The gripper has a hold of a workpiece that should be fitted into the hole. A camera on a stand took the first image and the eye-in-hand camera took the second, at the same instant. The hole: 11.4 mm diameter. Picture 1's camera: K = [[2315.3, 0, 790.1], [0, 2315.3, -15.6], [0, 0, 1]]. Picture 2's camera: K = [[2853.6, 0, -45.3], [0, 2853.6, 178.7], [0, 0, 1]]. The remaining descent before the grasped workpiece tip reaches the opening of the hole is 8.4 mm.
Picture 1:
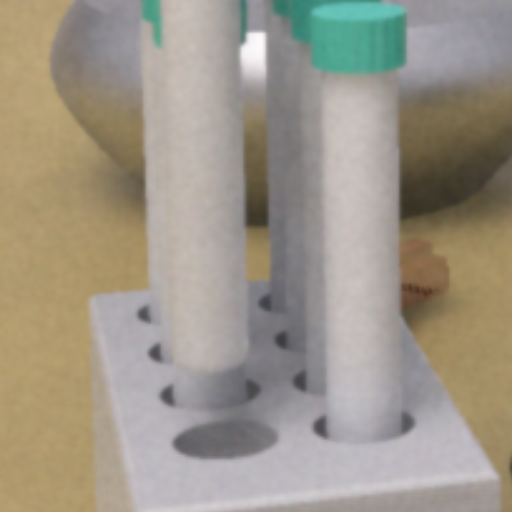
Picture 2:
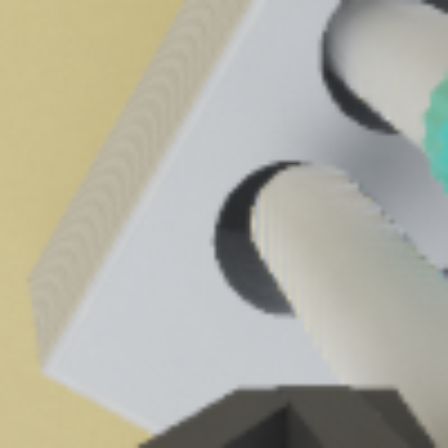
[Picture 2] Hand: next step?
Shift the workpiece 2.7 mm down in the image. Then guide it straight in.
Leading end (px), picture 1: (210, 360)
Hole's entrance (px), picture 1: (226, 439)
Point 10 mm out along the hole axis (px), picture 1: (223, 353)
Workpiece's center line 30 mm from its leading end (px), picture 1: (203, 95)
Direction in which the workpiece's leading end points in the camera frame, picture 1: [-0.02, 0.98, 0.18]
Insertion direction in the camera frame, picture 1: [-0.02, 0.98, 0.18]
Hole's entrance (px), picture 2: (293, 238)
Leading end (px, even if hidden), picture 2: (309, 220)
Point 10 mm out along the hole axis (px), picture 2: (310, 263)
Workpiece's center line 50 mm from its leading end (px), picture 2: (428, 376)
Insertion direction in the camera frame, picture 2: [0.00, -0.15, 0.99]
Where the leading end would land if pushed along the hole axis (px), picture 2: (295, 201)
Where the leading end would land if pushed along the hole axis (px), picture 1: (211, 432)
